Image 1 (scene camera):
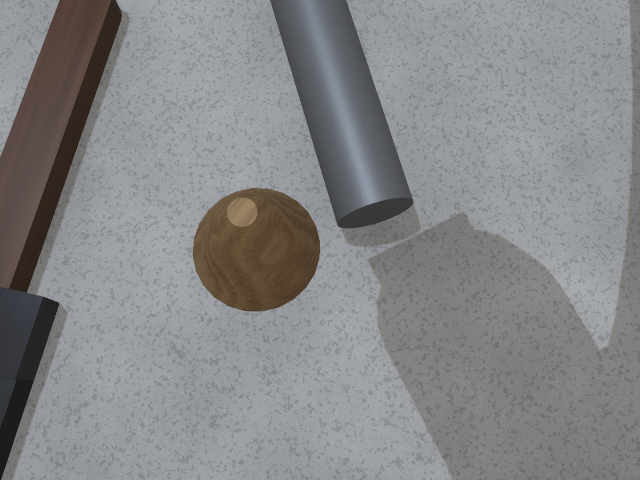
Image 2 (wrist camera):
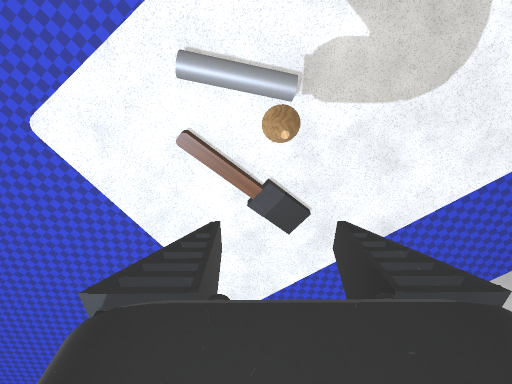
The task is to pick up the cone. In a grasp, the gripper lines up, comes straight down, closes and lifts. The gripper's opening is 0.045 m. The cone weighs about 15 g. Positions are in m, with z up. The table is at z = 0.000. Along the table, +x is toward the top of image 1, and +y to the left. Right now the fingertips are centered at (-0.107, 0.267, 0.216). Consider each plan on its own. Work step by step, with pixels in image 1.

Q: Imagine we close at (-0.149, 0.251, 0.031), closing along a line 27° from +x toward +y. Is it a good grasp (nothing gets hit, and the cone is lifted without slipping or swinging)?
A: Open fingertips: (264, 218) and (333, 356)
Their height above the table: 0.031 m
Way in: a finger hits the cone at (250, 200).
Answer: No

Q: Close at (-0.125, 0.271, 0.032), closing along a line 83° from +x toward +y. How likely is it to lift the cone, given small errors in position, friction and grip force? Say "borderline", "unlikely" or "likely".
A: Open fingertips: (155, 196) and (306, 214)
Their height above the table: 0.032 m
Way in: clear.
The fingers overlap it by 0.010 m from their tips.
Width at the pads: 0.016 m
Once gripped, the pads press on it about 25° from head-on.
Weight: about 15 g
Center of mass: (252, 238), 0.003 m horizontally from the middle of where it's gripped
The pads can hold that.
Answer: likely

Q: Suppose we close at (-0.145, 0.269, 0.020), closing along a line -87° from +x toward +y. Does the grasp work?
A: Open fingertips: (165, 282) and (313, 274)
Their height above the table: 0.020 m
Way in: clear.
The fingers overlap it by 0.013 m from their tips.
They meet a corner or a slope.
That's too steep for friction to hold.
Answer: No.

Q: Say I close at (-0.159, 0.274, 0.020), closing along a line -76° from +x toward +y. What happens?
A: Open fingertips: (146, 344) and (294, 307)
Their height above the table: 0.020 m
Way in: clear.
Between the pads: nothing. They close 0.006 m to the side of it.
Answer: The fingers miss it, and close on air.

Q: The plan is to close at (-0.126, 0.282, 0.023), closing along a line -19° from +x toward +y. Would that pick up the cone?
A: Open fingertips: (169, 286) and (224, 153)
Their height above the table: 0.023 m
Way in: clear.
The fingers overlap it by 0.006 m from their tips.
They only catch its edge, so the first finger pushes it aside.
Answer: No.

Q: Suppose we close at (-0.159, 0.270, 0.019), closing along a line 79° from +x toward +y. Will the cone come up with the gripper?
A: Open fingertips: (163, 310) and (308, 339)
Their height above the table: 0.019 m
Way in: clear.
Between the pads: nothing. They close 0.008 m to the side of it.
Answer: No.
